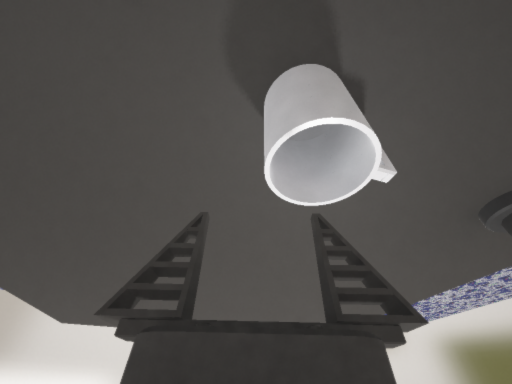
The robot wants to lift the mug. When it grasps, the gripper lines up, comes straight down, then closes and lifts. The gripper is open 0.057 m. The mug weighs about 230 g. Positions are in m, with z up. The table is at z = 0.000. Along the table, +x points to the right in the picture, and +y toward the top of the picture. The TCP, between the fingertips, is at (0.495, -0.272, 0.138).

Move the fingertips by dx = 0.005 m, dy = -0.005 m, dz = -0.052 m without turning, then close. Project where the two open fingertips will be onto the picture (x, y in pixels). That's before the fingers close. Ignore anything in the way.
(228, 161) and (305, 162)

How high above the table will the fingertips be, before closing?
0.086 m

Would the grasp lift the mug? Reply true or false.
true

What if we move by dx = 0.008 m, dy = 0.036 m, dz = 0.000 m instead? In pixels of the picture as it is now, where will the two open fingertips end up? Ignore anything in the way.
(214, 164) and (345, 165)

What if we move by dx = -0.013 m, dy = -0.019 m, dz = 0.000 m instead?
(193, 233) and (284, 234)

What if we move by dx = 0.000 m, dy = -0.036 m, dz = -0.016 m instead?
(220, 227) and (298, 228)
